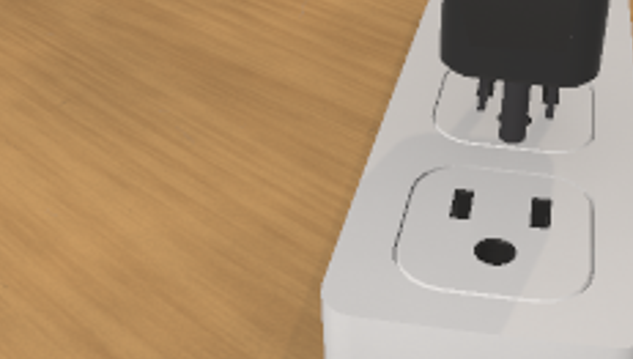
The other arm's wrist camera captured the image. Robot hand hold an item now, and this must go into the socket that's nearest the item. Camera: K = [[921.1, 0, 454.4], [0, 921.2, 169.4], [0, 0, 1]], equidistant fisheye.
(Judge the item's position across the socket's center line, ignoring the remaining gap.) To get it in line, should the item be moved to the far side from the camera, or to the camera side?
To the far side from the camera, 7.2 mm.

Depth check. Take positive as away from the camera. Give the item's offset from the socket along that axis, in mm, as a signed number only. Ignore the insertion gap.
-7.2
